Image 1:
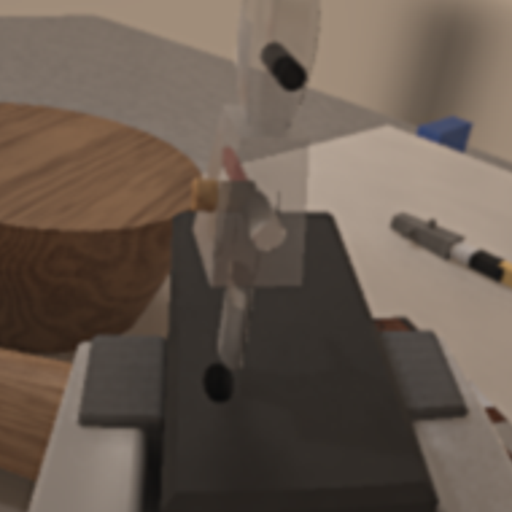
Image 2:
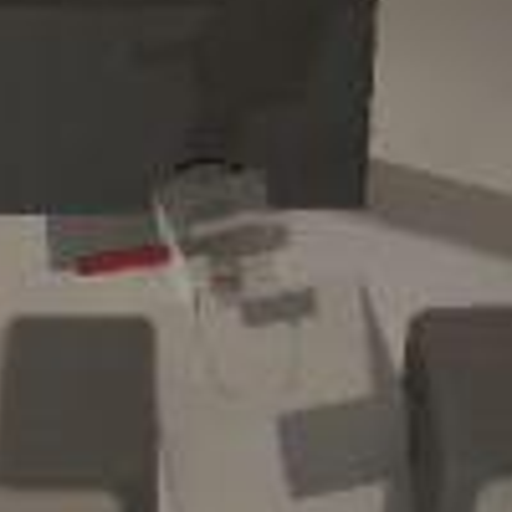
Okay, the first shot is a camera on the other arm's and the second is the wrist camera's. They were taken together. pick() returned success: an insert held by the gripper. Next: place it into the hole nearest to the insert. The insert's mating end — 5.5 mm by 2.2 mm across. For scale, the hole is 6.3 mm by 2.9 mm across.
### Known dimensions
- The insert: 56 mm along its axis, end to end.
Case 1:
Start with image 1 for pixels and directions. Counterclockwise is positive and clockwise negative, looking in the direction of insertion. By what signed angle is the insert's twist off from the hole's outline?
+9°

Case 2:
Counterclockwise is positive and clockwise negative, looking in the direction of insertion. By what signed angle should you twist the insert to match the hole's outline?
-9°

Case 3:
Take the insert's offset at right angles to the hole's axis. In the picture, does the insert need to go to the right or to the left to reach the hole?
It needs to go to the left.

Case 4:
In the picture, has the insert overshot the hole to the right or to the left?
It has overshot to the right.

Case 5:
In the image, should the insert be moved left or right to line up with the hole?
Left

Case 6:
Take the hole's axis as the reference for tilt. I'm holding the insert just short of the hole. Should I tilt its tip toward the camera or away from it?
Toward the camera.

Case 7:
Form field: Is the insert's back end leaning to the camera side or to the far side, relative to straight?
The back end leans 2° to the camera side.

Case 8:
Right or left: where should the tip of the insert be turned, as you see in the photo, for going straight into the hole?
right

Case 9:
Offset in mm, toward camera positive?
-0.9 mm
